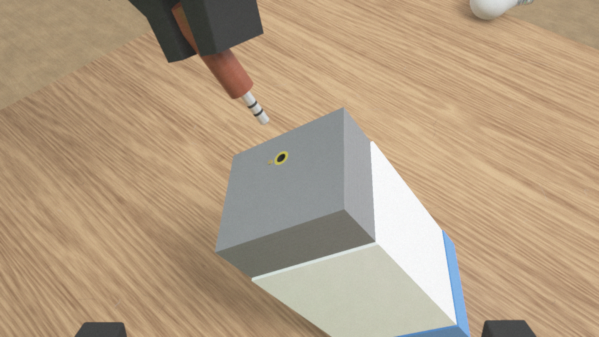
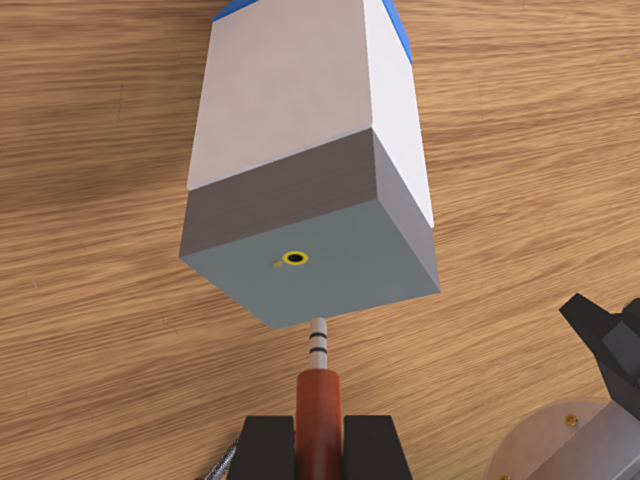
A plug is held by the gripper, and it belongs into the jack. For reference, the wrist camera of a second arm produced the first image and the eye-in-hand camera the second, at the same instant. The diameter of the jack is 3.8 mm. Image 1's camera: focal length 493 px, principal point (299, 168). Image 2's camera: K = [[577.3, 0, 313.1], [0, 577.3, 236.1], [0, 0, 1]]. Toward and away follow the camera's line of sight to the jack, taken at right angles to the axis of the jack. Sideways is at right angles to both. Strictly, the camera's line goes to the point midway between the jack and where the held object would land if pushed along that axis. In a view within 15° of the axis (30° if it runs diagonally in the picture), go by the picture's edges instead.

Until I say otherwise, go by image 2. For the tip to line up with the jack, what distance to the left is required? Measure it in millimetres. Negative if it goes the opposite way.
5.2
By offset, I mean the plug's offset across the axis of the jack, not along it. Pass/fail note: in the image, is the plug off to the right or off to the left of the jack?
Off to the right
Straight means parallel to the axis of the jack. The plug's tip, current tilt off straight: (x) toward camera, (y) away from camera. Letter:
y
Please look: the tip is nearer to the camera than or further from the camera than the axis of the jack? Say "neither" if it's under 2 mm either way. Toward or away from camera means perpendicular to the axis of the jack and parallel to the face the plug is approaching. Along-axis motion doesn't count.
Nearer
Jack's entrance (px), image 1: (281, 158)
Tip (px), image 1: (265, 122)
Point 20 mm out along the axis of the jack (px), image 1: (246, 122)
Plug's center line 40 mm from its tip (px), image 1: (191, 19)
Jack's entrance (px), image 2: (295, 258)
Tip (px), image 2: (317, 319)
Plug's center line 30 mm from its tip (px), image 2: (318, 460)
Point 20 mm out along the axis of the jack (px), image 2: (293, 337)
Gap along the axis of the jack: 17.1 mm
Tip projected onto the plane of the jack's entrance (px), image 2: (317, 252)
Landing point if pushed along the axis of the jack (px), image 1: (294, 152)
